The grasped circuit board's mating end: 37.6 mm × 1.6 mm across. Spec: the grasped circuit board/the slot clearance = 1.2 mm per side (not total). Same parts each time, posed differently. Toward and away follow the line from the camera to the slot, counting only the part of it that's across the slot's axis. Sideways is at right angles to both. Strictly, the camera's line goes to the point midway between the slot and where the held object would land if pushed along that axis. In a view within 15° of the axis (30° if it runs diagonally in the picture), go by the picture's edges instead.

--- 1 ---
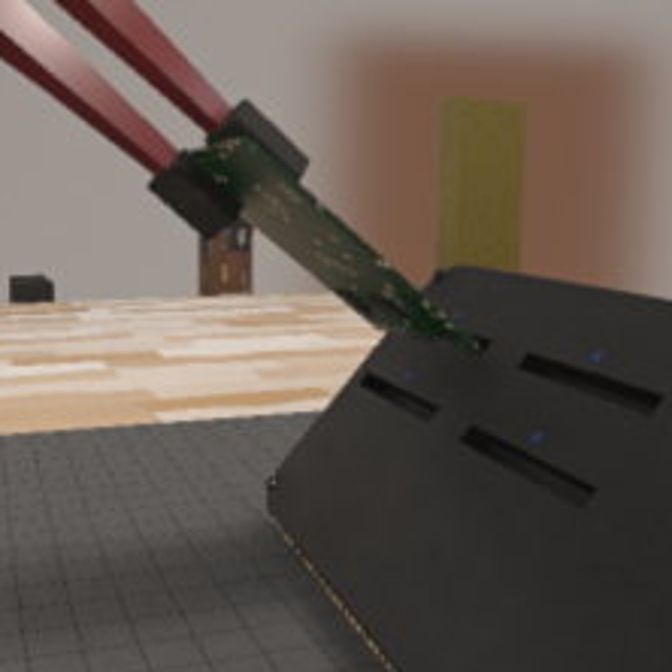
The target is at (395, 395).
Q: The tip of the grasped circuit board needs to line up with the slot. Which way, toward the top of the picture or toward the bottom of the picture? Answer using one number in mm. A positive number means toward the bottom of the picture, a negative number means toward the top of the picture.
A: 14
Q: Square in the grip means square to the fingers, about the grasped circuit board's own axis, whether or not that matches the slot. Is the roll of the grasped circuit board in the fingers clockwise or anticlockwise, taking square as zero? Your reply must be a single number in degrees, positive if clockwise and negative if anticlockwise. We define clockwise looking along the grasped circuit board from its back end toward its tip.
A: 29
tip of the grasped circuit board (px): (424, 337)
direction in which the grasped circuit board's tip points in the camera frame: [0.66, 0.53, 0.54]

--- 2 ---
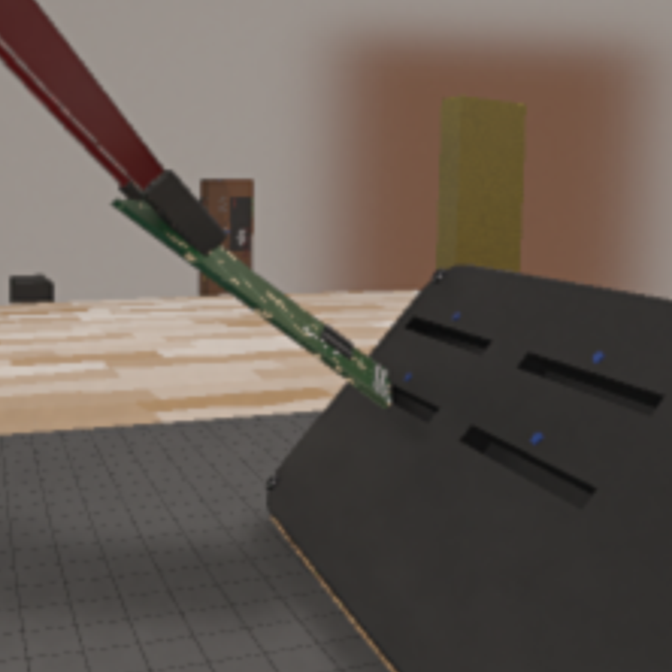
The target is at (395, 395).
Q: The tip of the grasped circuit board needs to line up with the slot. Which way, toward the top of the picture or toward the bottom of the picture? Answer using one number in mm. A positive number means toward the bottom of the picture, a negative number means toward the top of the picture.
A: 0
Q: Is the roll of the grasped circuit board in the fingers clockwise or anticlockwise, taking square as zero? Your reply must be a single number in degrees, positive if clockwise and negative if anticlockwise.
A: 11
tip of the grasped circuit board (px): (387, 388)
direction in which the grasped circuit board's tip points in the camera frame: [0.80, 0.59, 0.12]

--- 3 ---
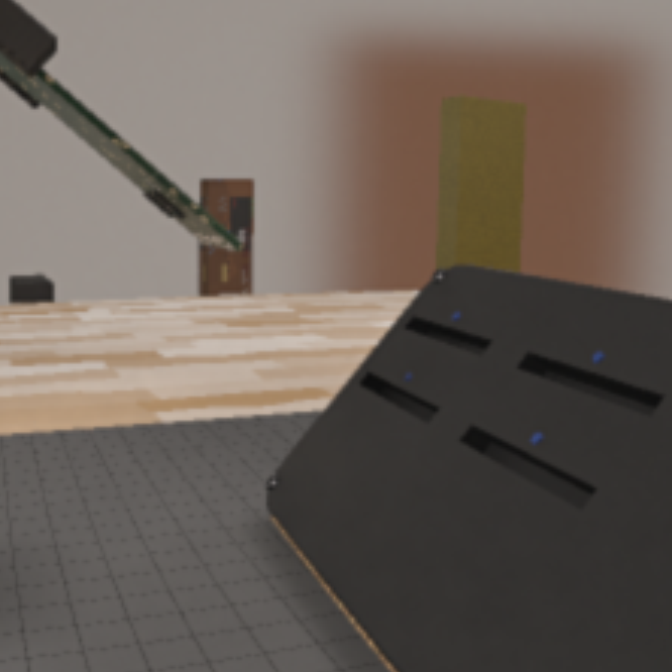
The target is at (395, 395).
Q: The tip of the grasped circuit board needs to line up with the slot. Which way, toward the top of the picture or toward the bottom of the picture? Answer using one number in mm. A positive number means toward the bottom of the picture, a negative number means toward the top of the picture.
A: 0
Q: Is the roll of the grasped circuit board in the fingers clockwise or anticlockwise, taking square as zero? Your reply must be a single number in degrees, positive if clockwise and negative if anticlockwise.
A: 0
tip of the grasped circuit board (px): (222, 244)
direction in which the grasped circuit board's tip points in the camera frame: [0.69, 0.60, 0.42]

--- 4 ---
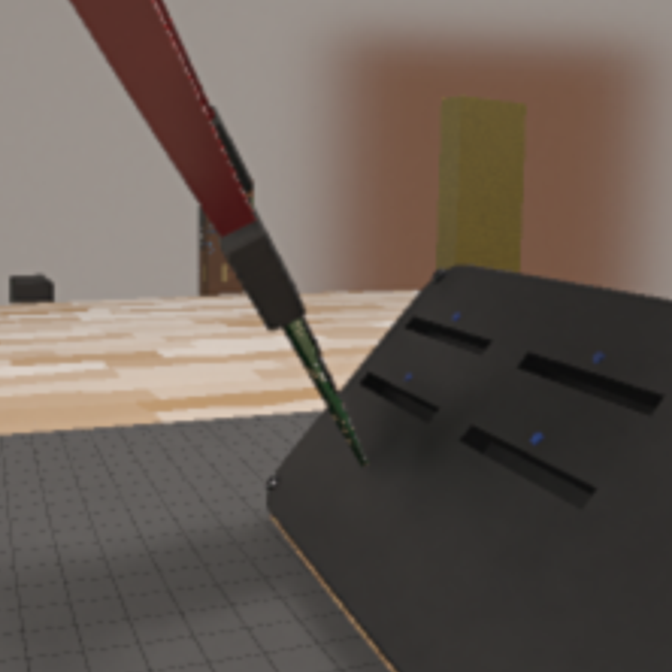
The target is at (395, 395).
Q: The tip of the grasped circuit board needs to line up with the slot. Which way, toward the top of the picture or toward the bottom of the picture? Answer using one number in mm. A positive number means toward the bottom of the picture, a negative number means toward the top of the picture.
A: -10
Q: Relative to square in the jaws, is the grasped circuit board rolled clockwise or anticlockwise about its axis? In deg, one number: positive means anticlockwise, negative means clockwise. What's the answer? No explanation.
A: 0
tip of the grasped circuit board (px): (341, 409)
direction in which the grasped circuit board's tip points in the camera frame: [0.32, 0.66, 0.68]

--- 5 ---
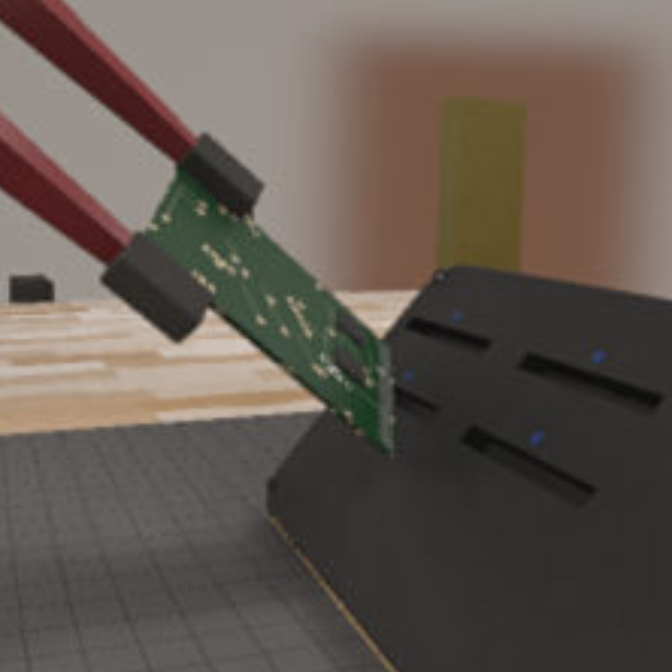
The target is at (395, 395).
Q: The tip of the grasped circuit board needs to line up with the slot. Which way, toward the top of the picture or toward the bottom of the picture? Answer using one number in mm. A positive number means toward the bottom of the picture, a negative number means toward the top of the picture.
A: -1
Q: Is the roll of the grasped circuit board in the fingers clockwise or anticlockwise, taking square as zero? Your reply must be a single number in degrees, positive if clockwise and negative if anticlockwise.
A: -6
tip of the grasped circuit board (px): (389, 399)
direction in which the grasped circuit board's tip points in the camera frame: [0.67, 0.59, 0.45]

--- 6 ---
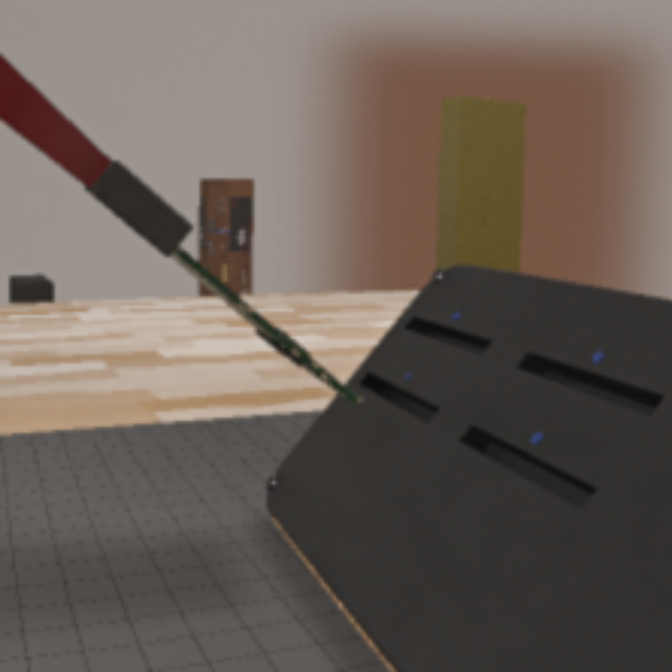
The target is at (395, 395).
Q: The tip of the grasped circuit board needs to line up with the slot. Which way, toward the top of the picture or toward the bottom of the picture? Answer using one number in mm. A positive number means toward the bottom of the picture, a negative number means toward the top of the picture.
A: -7
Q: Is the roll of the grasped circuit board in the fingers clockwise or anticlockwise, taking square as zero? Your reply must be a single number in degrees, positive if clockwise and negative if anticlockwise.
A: -1
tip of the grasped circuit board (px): (334, 386)
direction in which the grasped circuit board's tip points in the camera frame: [0.71, 0.61, 0.36]

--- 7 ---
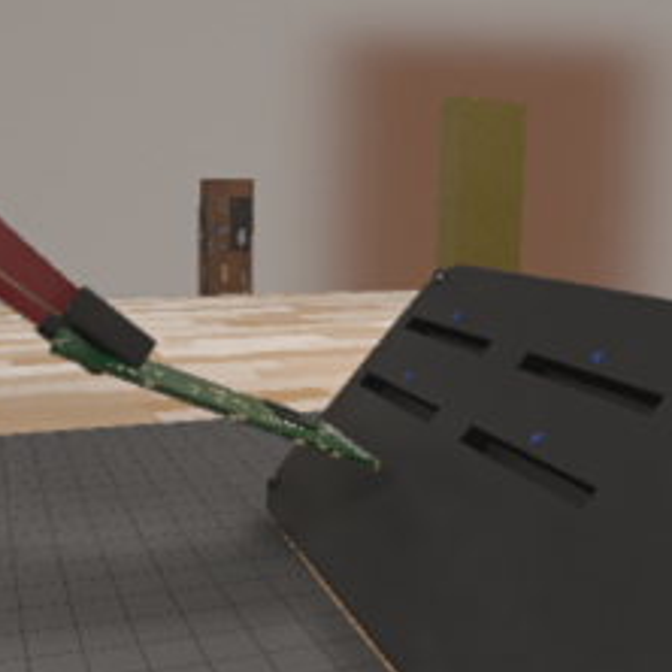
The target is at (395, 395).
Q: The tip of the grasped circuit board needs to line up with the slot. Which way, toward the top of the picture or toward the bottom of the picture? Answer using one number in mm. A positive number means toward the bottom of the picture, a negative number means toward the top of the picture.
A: -14
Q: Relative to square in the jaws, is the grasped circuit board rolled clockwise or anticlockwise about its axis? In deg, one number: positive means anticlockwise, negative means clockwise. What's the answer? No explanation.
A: -13
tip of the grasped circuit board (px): (350, 445)
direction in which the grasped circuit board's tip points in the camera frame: [0.87, 0.34, 0.36]

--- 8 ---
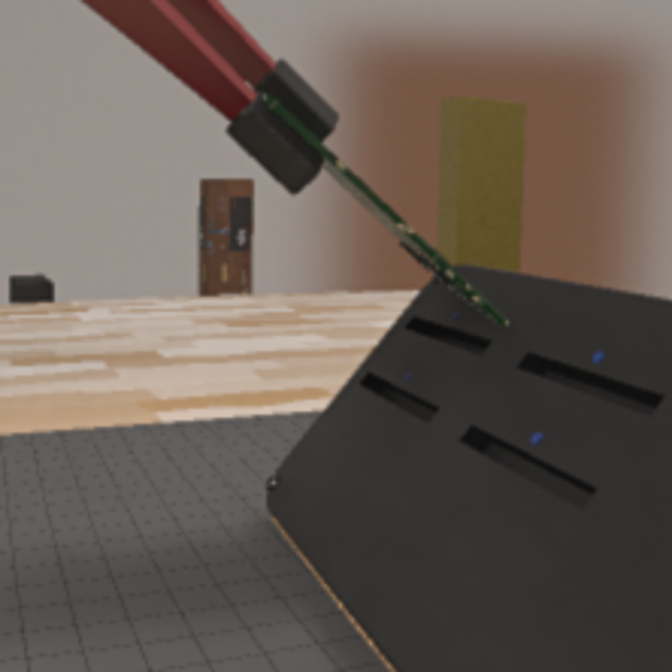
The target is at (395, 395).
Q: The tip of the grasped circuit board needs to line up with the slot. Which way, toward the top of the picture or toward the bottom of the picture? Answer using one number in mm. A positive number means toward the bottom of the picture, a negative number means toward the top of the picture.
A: 27
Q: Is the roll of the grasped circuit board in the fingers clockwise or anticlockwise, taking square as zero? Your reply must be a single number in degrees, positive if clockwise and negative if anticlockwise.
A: -25
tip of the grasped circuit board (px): (476, 303)
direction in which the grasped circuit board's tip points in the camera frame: [0.70, 0.60, 0.38]
